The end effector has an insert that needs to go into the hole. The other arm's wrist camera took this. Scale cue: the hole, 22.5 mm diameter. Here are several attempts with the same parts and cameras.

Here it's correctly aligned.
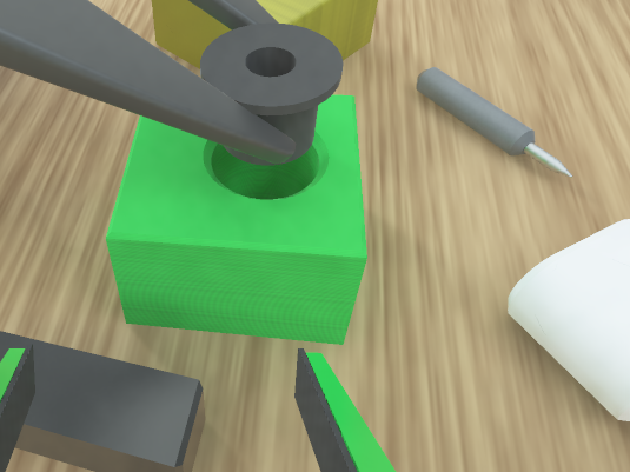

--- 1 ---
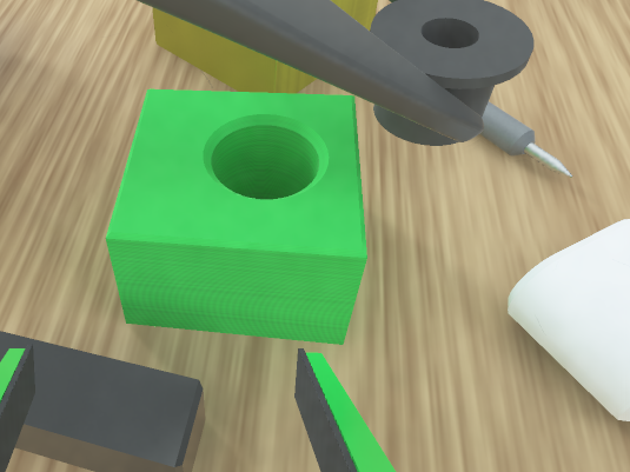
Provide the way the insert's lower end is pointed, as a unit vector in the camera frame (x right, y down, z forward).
[0.09, 0.67, 0.74]

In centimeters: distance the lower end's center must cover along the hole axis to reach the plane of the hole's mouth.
1.14 cm

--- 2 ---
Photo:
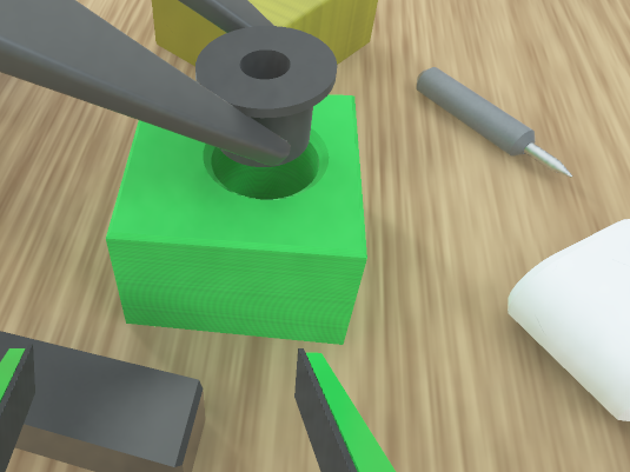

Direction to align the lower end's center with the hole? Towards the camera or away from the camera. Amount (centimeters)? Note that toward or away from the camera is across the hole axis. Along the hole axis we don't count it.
0.01 cm towards

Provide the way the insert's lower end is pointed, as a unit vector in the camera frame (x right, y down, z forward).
[0.09, 0.67, 0.74]

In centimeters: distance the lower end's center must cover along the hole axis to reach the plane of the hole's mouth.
0.53 cm

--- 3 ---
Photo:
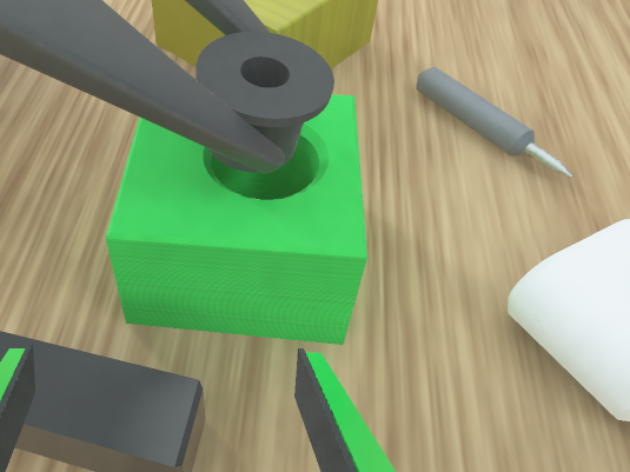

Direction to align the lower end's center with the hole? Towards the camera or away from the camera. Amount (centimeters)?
0.05 cm towards

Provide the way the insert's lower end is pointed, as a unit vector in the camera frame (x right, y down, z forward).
[-0.05, 0.64, 0.77]

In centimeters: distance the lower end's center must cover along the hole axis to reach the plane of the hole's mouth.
0.38 cm

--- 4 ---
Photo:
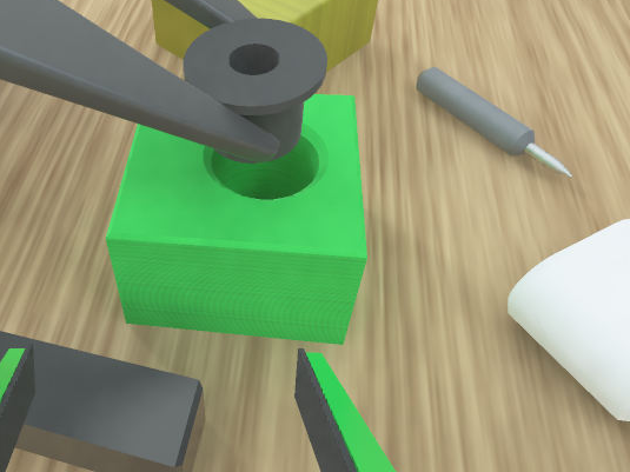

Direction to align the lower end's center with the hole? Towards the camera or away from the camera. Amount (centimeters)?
0.07 cm away

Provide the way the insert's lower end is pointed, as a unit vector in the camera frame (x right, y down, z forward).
[0.11, 0.64, 0.76]

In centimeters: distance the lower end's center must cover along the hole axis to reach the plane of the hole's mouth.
0.74 cm

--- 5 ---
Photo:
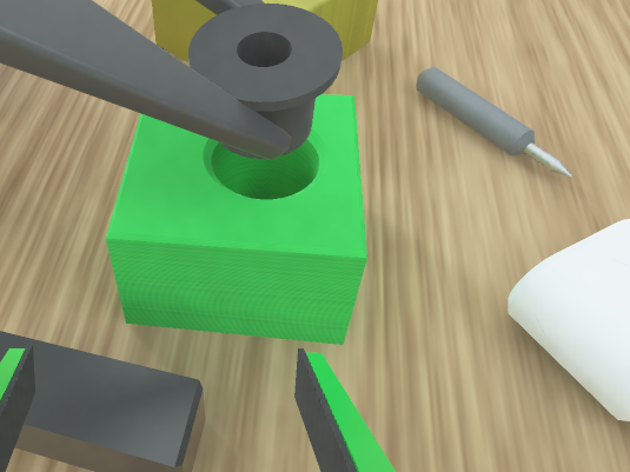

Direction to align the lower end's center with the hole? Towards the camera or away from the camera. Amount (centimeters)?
0.42 cm away

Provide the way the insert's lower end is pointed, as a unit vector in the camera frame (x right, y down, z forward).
[0.11, 0.60, 0.79]

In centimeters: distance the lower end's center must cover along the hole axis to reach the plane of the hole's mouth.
1.25 cm

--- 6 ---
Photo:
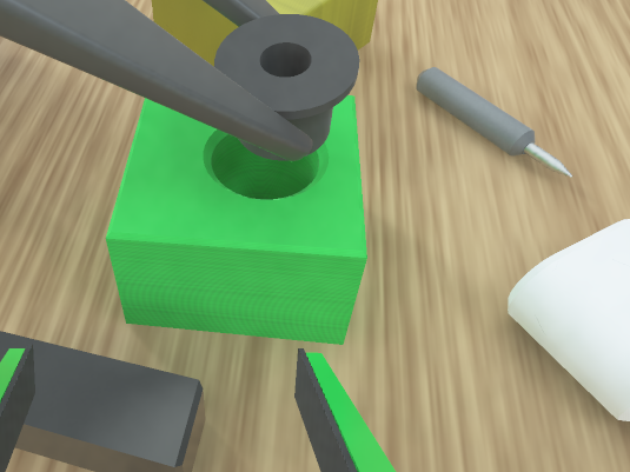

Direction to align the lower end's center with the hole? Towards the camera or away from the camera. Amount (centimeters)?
0.18 cm towards

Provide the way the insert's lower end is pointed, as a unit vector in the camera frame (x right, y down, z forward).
[0.13, 0.58, 0.81]

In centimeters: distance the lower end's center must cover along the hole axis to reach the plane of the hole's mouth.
0.68 cm

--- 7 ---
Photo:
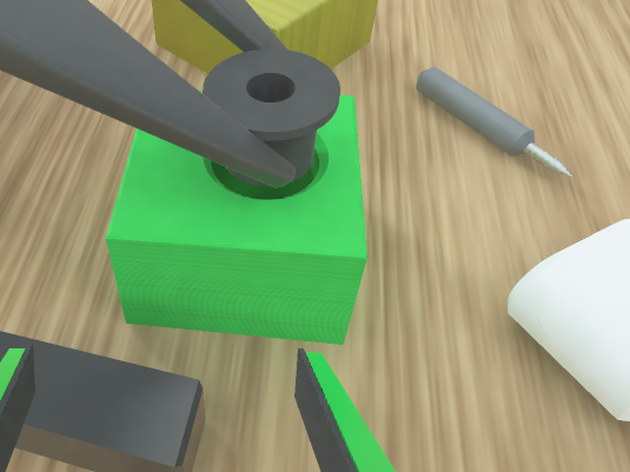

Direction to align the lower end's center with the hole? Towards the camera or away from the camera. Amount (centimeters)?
0.01 cm away

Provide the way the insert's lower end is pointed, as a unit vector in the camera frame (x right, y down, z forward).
[0.09, 0.67, 0.73]

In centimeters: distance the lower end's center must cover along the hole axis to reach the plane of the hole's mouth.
0.02 cm
